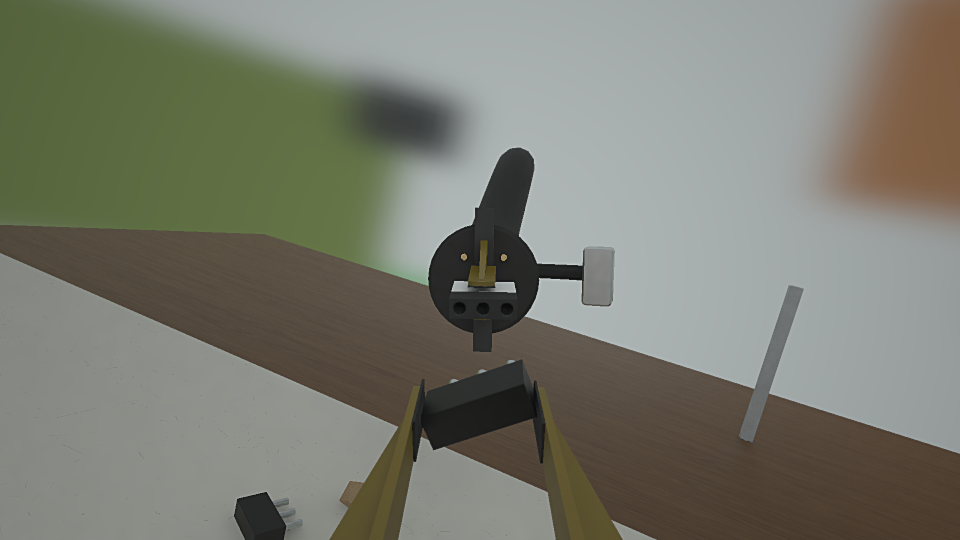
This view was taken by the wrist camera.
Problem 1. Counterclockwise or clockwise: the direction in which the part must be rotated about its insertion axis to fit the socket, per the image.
clockwise
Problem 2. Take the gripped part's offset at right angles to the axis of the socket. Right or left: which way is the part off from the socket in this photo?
It's off to the right.
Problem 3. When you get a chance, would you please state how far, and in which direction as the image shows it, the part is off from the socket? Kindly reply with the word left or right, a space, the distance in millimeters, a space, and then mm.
right 0.9 mm
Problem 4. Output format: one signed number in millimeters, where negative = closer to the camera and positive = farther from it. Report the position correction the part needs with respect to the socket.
-9.6
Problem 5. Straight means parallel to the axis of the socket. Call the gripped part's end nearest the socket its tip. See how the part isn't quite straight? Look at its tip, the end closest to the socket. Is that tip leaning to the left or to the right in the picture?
Right
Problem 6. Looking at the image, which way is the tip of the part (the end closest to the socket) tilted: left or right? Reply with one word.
right
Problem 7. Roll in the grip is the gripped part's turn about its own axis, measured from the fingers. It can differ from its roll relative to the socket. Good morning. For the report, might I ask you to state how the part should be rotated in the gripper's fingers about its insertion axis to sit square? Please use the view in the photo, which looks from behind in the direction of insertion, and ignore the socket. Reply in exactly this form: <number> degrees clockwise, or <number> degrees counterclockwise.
22 degrees clockwise
